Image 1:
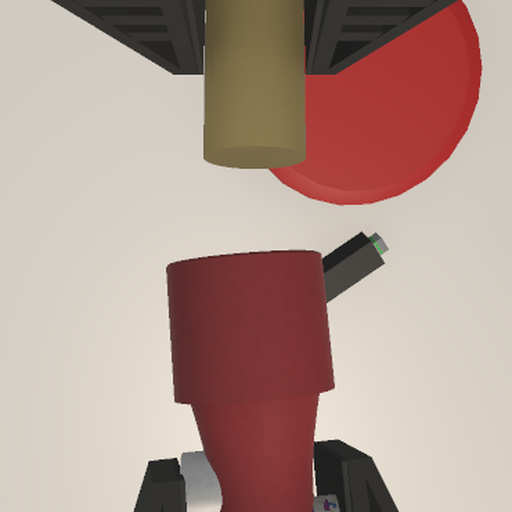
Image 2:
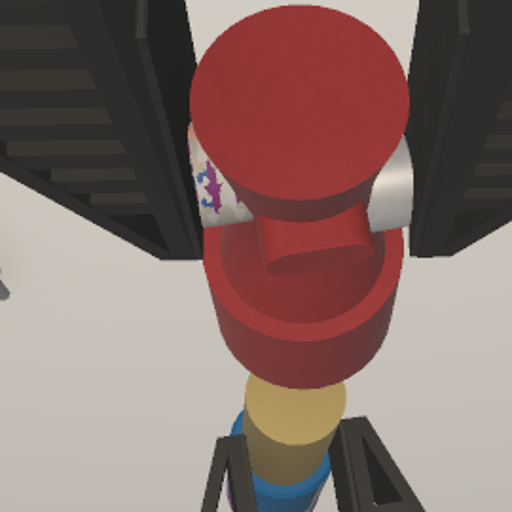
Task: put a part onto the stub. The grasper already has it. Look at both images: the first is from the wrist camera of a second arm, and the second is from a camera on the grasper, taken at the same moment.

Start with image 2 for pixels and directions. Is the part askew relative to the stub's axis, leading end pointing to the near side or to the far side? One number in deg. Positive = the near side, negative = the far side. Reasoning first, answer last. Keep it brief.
If it were straight, the part would be seen about 21° from end-on
It's seen about 21° from end-on
Its rear end leans 21 - 21 = 0°
Final answer: 0

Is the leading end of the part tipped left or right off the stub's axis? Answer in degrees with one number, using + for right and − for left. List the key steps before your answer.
Leading end at (304, 306)
30 mm back along its center line: (300, 163)
If it were straight, that would be at (334, 163)
The difference has a component of 32.9 px left
At about 13.28 px/mm, that's 32.9 / 13.28 = 2.5 mm
Its rear end leans asin(2.5 / 30) = 5° that way, so its leading end points right
Final answer: 5

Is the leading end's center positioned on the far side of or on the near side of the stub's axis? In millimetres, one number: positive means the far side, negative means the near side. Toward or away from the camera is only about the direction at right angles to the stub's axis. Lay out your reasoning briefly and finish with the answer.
Image 2: leading end at (304, 306), stub at (295, 395)
Image 1: leading end at (243, 259), stub at (254, 158)
Let g be the gap along the axis, d the offset away from image 2's camera, and s the offset to the right in image 2
s ≈ -1.3 mm
In image 2 it looks 9.2 mm out along the axis: 0.28 g + 0.96 d + 0.02 s = 9.2
In image 1 it looks 11.7 mm out along the axis: 0.97 g + 0.21 d - 0.08 s = 11.7
Solving: g = 10.5 mm, d = 6.5 mm
Final answer: 6.5
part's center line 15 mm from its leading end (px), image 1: (254, 392)
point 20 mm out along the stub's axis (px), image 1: (254, 343)
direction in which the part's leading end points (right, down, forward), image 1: [-0.08, -0.98, 0.18]
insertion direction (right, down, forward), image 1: [0.00, -0.98, 0.19]
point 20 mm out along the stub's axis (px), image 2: (310, 336)
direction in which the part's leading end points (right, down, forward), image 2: [0.00, 0.26, 0.97]
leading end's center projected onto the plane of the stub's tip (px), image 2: (297, 340)
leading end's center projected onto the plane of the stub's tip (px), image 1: (244, 170)

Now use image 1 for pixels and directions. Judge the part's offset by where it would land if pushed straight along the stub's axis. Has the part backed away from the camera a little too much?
Yes

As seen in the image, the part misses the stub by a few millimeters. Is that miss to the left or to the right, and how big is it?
To the left, 1.2 mm
